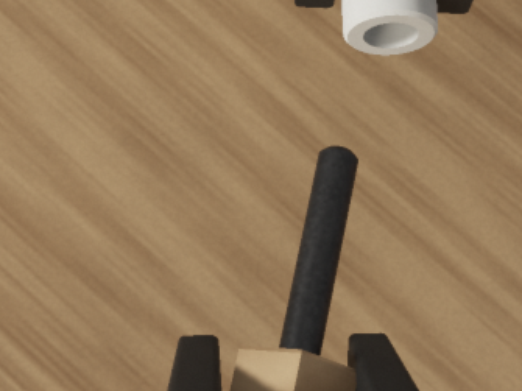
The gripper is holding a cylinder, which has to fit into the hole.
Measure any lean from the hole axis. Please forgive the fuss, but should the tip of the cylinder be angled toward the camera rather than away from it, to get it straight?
Yes

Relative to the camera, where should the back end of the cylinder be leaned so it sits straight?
Away from the camera

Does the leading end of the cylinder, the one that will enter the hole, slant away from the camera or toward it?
away

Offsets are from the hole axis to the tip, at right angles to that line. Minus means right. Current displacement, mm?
5.8 mm

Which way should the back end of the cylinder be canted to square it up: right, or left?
It should be canted right.

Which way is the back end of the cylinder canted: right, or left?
It's canted left.

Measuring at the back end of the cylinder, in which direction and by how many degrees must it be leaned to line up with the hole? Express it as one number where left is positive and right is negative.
-13°

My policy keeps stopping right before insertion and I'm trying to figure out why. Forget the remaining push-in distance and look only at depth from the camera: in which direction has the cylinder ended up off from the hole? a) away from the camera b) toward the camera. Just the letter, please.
a
